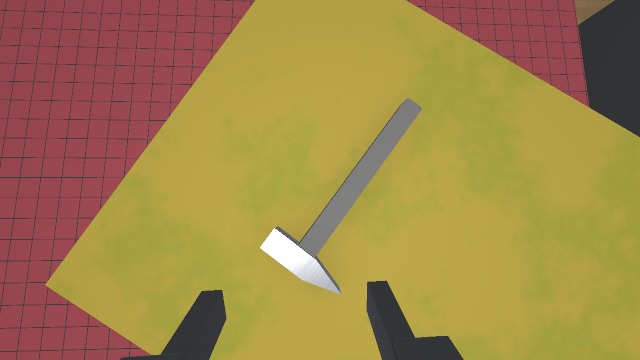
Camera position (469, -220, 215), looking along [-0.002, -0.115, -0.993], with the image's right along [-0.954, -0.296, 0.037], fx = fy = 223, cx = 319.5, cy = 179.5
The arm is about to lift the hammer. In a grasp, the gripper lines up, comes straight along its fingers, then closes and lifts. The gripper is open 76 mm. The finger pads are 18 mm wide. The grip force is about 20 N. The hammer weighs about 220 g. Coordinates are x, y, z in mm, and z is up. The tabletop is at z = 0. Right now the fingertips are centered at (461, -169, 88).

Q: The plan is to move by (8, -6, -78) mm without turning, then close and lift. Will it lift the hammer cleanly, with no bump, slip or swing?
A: Yes
